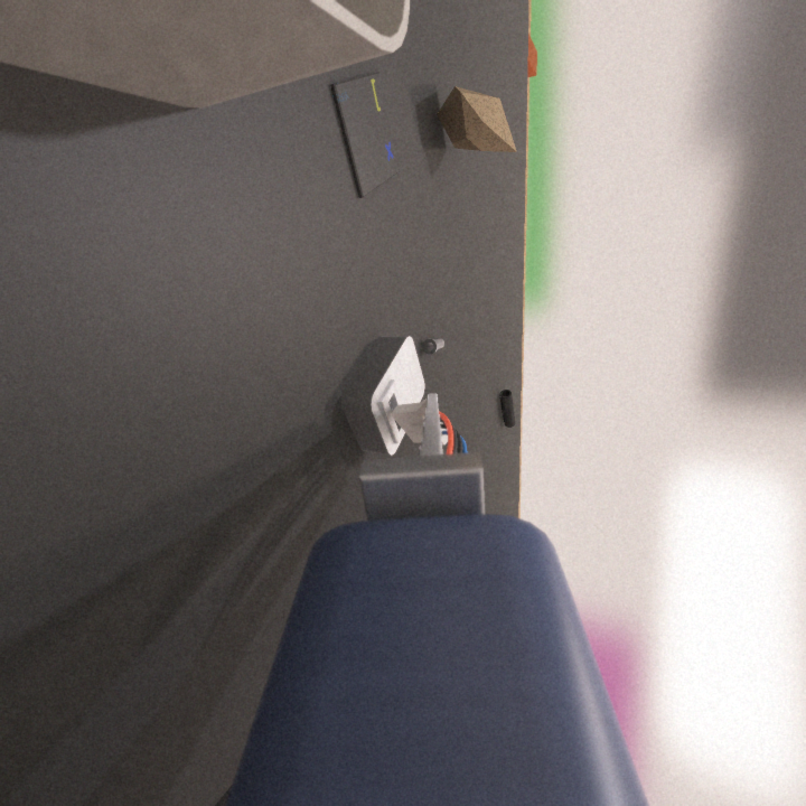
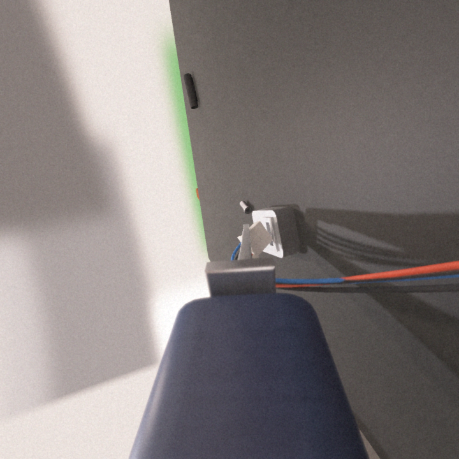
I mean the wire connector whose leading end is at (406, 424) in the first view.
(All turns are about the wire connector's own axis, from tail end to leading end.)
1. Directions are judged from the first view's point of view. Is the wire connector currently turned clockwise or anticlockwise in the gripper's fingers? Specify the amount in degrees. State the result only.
anticlockwise, 22 deg
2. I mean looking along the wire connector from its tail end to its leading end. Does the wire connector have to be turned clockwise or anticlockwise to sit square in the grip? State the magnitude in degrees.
clockwise, 22 deg
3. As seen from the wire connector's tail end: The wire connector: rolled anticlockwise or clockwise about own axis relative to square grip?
anticlockwise
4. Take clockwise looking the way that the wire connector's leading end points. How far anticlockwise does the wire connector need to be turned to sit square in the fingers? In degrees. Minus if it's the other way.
-22
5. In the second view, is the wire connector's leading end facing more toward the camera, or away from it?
away
